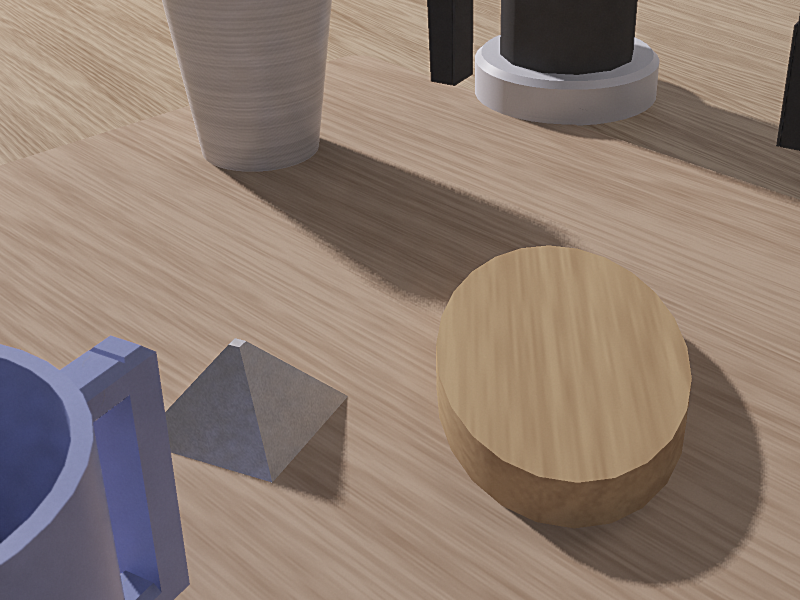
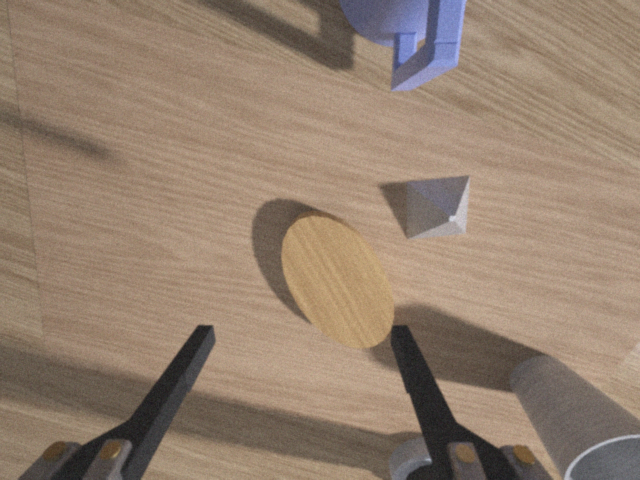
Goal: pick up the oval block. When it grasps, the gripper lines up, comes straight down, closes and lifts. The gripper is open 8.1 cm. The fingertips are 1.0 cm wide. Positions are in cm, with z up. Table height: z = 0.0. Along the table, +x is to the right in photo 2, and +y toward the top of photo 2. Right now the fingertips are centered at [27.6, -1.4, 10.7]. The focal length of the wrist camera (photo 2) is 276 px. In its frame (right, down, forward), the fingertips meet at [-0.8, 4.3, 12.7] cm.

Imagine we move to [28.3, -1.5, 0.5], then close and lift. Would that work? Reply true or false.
false

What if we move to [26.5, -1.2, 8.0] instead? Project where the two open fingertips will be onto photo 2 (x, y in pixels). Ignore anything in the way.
[212, 297] and [360, 297]
